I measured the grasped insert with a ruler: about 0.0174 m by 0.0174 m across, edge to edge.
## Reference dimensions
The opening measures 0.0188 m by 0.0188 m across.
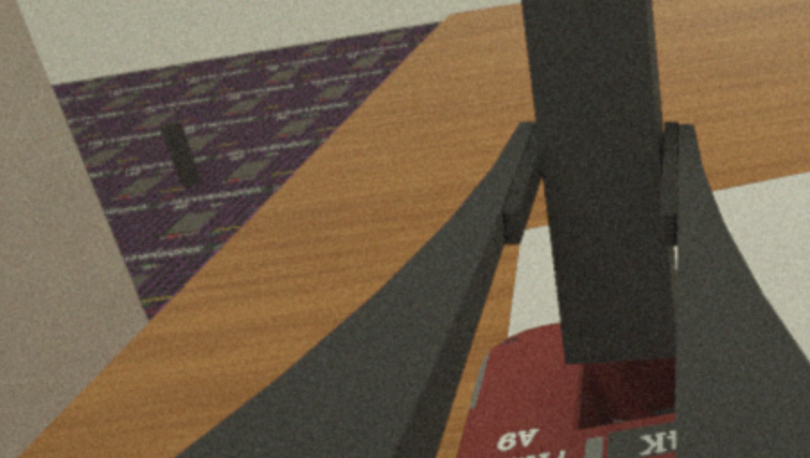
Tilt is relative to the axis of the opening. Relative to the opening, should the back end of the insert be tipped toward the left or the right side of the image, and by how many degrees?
Toward the left side, 6 degrees

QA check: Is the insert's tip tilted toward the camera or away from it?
The tip is tilted 4° toward the camera.
